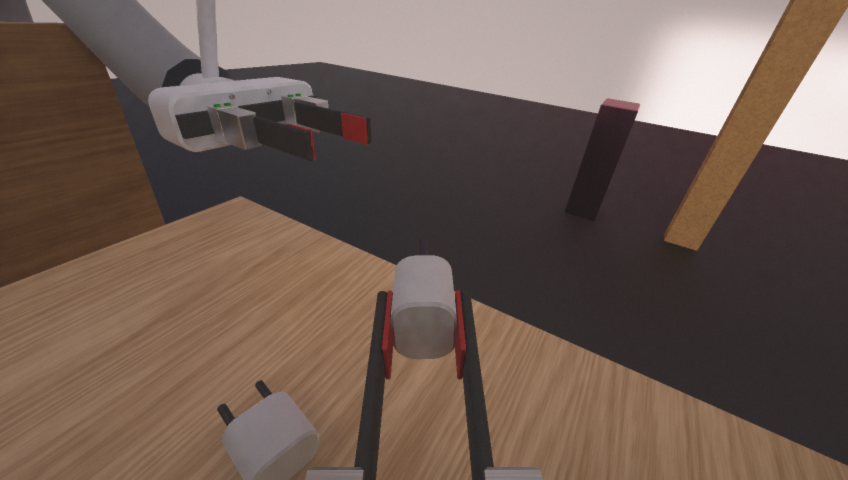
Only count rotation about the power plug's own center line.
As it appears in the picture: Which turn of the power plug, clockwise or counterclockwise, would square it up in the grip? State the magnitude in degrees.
clockwise, 1 degree
